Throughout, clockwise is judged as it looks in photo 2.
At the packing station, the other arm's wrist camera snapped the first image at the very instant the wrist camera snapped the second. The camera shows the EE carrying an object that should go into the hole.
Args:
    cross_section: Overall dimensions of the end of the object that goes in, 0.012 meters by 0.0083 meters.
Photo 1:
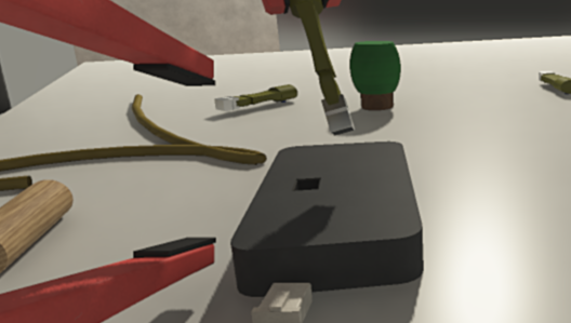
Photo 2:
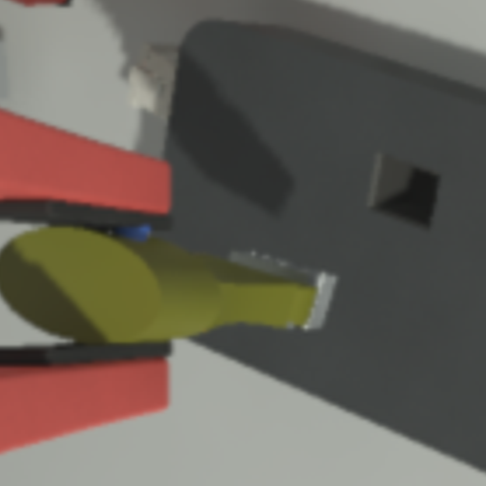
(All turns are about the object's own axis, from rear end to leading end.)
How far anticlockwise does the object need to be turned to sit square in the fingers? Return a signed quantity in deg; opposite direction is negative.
18
